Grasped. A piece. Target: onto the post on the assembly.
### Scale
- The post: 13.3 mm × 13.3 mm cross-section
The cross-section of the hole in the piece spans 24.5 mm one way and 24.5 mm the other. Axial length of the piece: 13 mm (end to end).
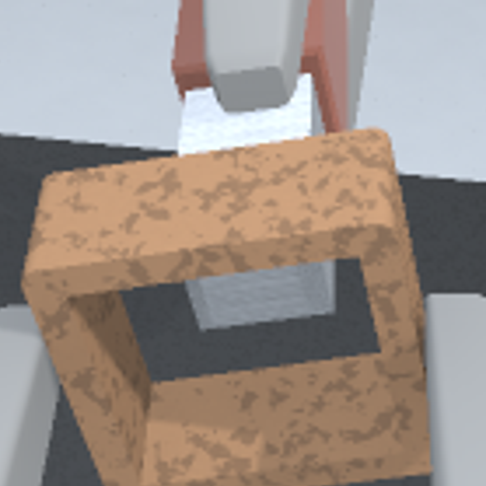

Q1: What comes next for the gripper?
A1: It's lined up and straight, so push it straight on.
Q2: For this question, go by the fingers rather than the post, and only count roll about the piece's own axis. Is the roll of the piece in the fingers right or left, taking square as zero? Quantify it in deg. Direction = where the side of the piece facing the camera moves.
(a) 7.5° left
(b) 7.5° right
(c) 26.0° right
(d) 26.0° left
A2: a
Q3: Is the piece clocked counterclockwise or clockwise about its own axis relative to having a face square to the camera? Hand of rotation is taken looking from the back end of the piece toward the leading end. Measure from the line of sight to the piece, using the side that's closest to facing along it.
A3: counterclockwise
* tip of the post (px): (252, 286)
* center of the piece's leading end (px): (248, 276)
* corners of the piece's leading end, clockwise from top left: (38, 173), (387, 123), (436, 369), (128, 409)
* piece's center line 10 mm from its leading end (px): (244, 355)
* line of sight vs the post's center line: 43.7°
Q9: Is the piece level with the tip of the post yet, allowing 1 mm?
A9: yes
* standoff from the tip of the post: 0.7 mm
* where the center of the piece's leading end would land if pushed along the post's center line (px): (248, 271)
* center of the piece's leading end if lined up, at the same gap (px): (251, 292)
